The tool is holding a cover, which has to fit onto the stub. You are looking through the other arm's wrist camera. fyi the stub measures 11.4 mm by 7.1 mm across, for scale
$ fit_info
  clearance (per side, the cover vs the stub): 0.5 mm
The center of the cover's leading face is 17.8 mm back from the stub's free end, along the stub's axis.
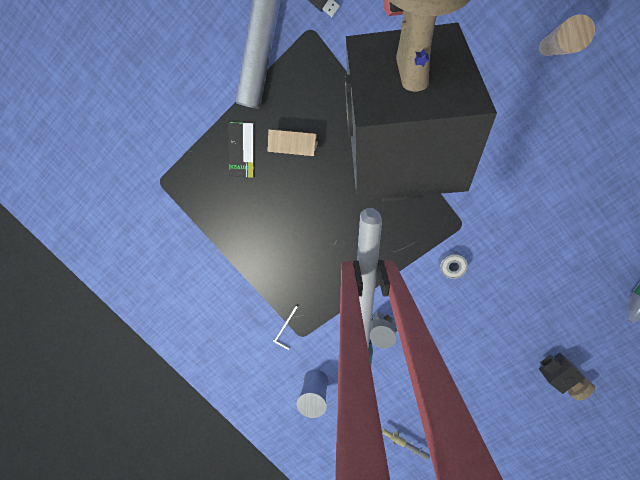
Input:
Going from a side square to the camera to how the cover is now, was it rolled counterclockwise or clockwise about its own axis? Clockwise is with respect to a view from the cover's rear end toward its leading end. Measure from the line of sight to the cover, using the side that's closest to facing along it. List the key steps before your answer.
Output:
Across its leading end, its midline runs from (378, 180) to (419, 177)
Square to the camera, that would run from (378, 177) to (419, 180)
So it's rolled about 13° counterclockwise
So: counterclockwise
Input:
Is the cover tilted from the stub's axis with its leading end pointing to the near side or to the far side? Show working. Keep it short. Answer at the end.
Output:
If it were straight, the cover would be seen about 70° from end-on
It's seen about 41° from end-on
Its rear end leans 70 - 41 = 29° to the near side, so its leading end points to the far side
So: far side
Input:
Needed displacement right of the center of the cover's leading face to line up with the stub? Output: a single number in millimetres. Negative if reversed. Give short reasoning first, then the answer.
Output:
Leading end at (398, 178), stub at (371, 212)
Gap along the axis ≈ 17.8 mm
Pushed straight on, it lands at (391, 233)
Its miss has a component of 22.5 px right
Scale that way ≈ 3.07 px/mm
Offset = 22.5 / 3.07 = 7.3 mm
So: -7.3
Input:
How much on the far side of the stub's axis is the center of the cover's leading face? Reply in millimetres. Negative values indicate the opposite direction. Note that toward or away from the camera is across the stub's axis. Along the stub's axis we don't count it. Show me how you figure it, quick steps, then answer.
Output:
Leading end at (398, 178), stub at (371, 212)
Gap along the axis ≈ 17.8 mm
Pushed straight on, it lands at (391, 233)
Its miss has a component of 18.7 px to the near side
Scale that way ≈ 1.36 px/mm
Offset = 18.7 / 1.36 = 13.7 mm
So: -13.7
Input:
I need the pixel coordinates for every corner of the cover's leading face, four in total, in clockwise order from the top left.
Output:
(375, 160), (414, 157), (423, 198), (381, 202)
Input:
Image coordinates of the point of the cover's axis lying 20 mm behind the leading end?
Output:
(405, 123)
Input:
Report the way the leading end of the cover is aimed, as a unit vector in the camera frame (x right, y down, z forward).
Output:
[0.11, 0.52, 0.84]
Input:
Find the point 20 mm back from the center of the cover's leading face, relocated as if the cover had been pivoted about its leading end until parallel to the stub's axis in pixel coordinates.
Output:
(407, 105)
